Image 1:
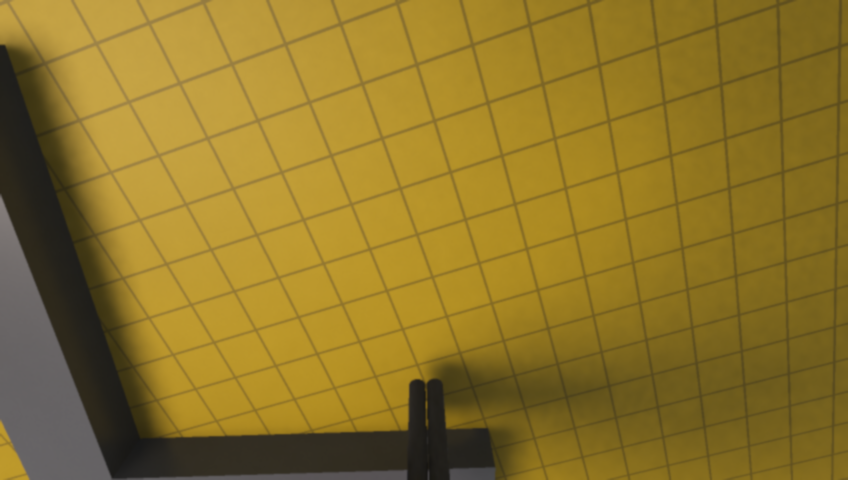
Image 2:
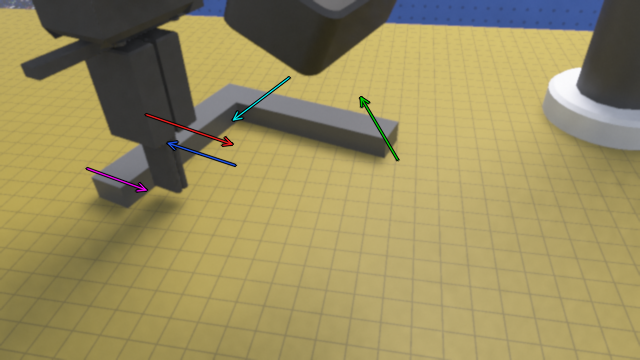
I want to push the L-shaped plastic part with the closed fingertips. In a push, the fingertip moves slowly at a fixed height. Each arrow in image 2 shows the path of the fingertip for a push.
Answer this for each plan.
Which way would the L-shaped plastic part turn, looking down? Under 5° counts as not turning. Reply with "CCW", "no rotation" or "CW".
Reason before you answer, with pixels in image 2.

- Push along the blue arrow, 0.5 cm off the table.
Center of mass: [246, 129]
Path: [235, 165] to [168, 143]
Looking along the push, its line passes 3.6 cm left of the center of mass.
Pushing on the left turns it clockwise.
Answer: CW
